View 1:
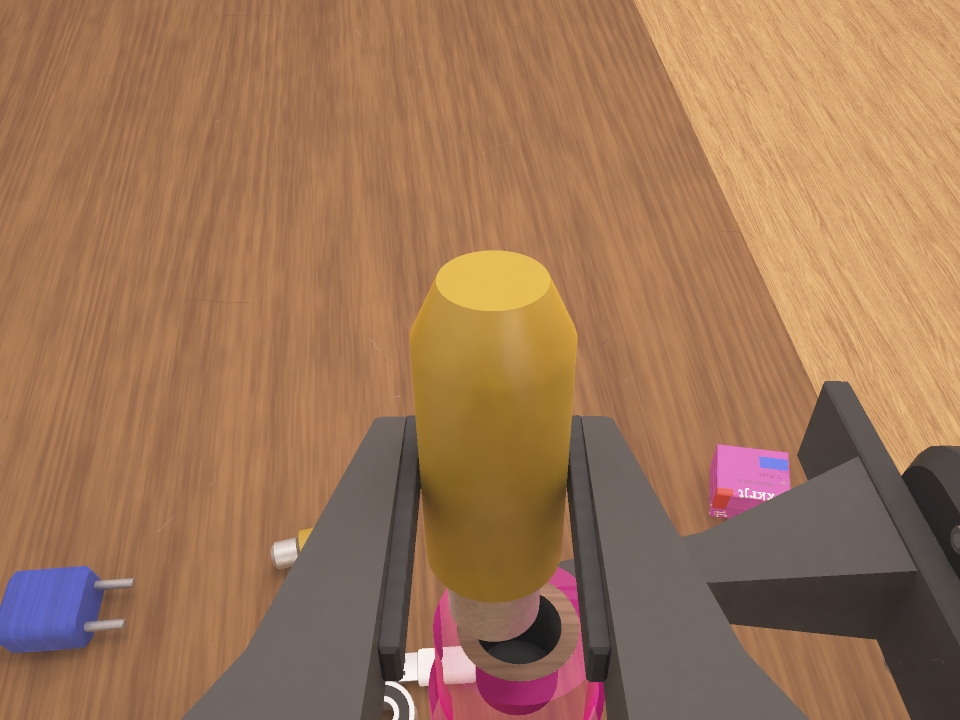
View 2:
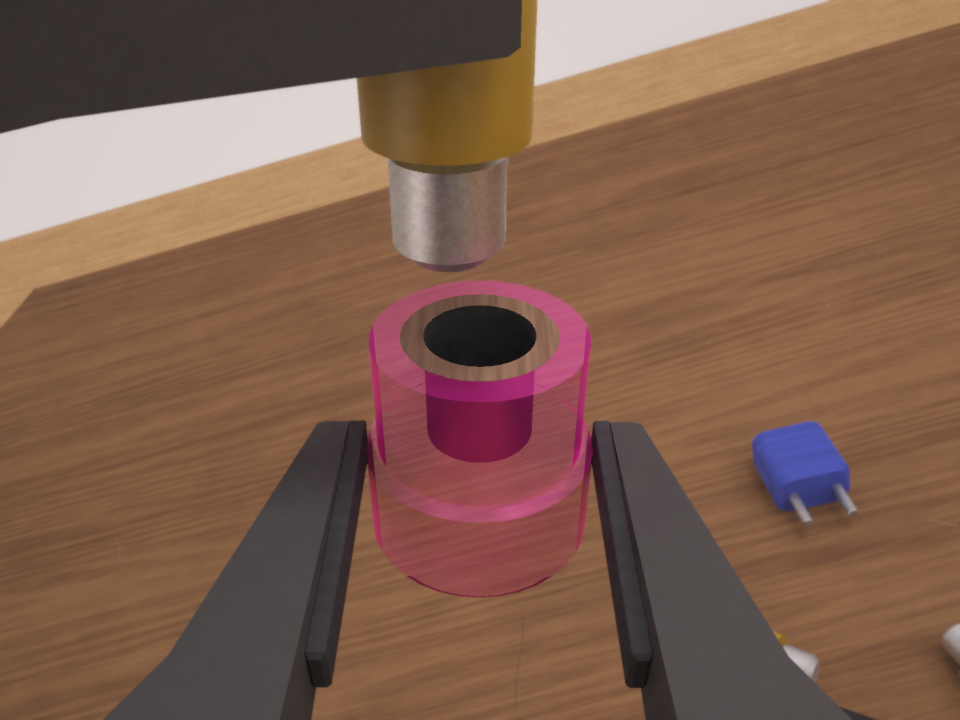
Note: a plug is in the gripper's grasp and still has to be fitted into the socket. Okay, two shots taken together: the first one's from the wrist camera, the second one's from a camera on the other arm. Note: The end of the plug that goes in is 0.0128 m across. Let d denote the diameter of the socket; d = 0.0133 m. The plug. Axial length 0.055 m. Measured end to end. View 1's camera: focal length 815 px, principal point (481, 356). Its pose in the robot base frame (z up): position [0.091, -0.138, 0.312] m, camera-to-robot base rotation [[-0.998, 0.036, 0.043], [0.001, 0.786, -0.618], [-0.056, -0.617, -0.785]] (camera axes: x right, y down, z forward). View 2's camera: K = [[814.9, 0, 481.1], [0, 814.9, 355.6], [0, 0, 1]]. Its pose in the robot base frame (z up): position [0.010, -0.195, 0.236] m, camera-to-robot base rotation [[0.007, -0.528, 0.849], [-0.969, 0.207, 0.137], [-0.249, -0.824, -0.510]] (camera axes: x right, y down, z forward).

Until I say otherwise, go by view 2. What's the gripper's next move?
Shift the plug 3.4 mm right and 3.7 mm toward the camera. Then slide it straight in.
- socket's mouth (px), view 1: (517, 625)
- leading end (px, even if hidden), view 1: (494, 610)
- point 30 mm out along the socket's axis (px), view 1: (521, 487)
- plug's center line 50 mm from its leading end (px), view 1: (493, 321)
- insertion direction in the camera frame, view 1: [0.01, 0.80, 0.60]
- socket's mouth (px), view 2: (479, 334)
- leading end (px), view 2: (449, 253)
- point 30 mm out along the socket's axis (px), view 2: (480, 72)
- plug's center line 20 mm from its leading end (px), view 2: (445, 75)
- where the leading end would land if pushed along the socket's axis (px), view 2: (450, 318)
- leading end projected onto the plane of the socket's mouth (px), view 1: (494, 645)
